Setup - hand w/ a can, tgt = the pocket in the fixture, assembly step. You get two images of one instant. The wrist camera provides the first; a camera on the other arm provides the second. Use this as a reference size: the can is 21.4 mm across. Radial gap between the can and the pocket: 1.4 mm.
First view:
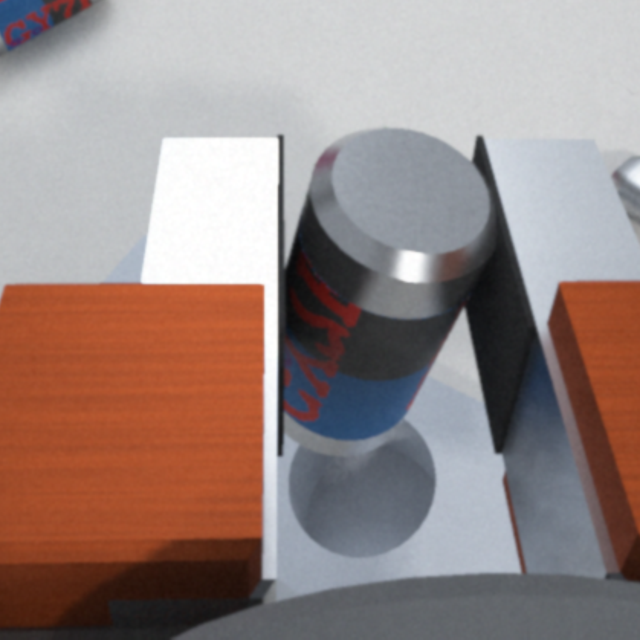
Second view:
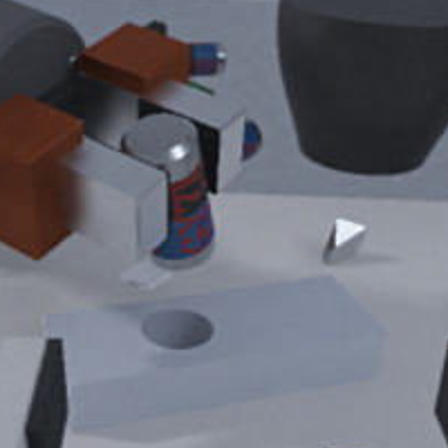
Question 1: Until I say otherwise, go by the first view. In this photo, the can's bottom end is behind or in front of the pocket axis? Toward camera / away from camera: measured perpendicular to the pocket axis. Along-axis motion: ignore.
Behind
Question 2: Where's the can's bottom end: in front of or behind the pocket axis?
Behind
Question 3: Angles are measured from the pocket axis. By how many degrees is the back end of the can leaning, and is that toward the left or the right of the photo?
20°, toward the right.
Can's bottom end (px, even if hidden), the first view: (331, 387)
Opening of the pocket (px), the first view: (361, 478)
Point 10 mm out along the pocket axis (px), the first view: (352, 451)
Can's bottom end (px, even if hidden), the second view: (183, 250)
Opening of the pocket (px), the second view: (177, 328)
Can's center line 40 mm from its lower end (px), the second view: (159, 146)
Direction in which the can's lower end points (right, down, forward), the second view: [0.19, 0.61, 0.77]
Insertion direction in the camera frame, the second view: [-0.03, 0.82, 0.58]
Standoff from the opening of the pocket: 29 mm
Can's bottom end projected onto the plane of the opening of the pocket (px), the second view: (179, 329)
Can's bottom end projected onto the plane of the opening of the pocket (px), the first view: (360, 474)
